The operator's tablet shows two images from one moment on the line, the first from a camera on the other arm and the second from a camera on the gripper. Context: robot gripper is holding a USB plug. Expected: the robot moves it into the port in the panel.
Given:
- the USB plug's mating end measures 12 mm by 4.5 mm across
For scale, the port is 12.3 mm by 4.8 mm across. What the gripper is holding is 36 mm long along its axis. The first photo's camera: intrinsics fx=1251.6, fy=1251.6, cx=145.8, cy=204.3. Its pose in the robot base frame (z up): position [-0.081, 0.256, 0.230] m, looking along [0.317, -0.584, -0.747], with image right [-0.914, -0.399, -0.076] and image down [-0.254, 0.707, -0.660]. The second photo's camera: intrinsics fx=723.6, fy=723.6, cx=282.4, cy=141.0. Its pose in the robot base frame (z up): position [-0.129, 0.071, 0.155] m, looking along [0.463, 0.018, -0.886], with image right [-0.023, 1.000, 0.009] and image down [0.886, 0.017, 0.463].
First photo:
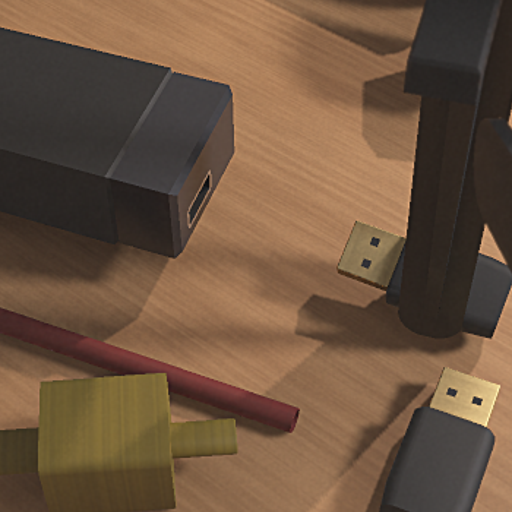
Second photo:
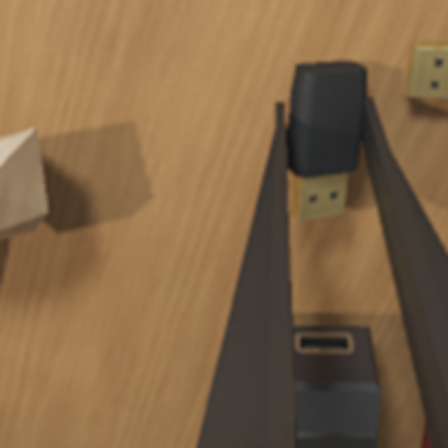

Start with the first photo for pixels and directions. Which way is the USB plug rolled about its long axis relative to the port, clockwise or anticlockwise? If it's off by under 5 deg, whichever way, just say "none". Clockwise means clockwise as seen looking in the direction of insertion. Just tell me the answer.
anticlockwise

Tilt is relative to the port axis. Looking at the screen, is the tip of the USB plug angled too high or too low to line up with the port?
Too high

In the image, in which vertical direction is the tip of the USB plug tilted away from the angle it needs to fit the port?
Up

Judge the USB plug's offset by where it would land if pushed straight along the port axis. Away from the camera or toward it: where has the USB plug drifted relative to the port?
Away from it

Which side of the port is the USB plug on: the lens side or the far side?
the far side

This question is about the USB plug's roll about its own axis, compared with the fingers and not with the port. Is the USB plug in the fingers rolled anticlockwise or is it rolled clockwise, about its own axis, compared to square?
anticlockwise

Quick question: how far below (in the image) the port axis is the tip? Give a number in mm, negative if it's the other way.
+2

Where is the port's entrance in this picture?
(199,199)

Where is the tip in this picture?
(346,246)

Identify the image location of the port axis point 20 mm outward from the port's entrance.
(283,221)

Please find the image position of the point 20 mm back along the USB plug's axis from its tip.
(433,278)

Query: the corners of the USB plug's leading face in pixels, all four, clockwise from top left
(356,219), (356,225), (336,273), (336,268)

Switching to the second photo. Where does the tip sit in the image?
(317,214)

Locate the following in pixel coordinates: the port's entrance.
(324,342)

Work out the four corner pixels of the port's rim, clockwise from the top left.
(298,335), (348,336), (349,350), (299,349)

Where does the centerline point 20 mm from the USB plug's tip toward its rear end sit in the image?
(324,135)

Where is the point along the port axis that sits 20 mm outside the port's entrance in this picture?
(328,278)

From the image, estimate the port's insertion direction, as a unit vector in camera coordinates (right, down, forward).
[-0.02, 0.89, 0.46]

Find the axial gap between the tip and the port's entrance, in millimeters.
34

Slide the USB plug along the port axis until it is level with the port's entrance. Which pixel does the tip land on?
(311,325)

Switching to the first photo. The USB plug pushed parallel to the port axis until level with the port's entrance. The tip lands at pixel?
(205,207)

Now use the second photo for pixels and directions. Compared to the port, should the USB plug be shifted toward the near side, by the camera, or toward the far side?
Toward the near side, 6 mm.

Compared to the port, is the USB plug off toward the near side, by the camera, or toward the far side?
Toward the far side, 6 mm.

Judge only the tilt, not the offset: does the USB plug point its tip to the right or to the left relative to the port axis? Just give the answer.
left
